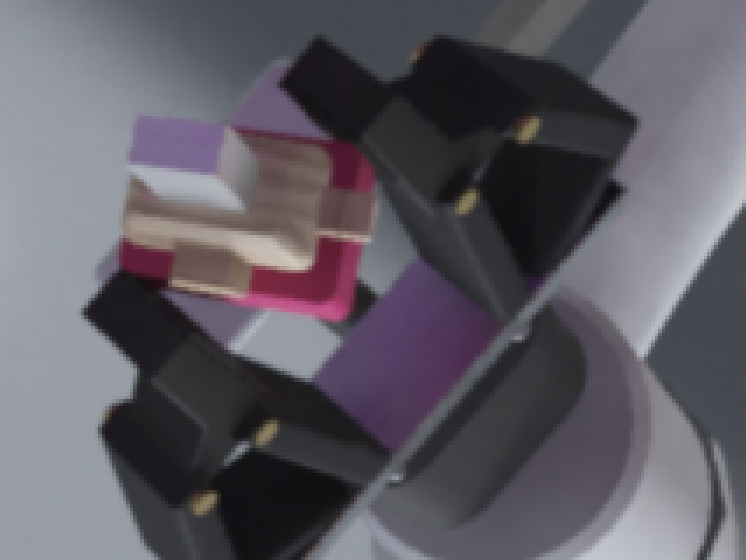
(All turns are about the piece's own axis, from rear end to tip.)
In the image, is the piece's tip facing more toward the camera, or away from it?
Toward

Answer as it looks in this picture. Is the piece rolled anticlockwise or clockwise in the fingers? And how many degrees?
31° anticlockwise

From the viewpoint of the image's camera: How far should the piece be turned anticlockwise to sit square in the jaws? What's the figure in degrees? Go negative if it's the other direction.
-31
